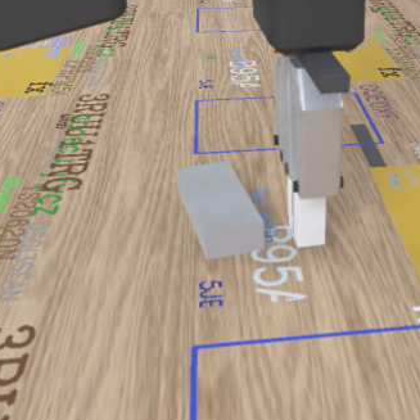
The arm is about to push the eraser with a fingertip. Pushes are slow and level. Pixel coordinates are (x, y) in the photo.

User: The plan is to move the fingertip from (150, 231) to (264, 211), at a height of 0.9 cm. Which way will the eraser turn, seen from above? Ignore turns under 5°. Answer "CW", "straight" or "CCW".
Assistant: CCW
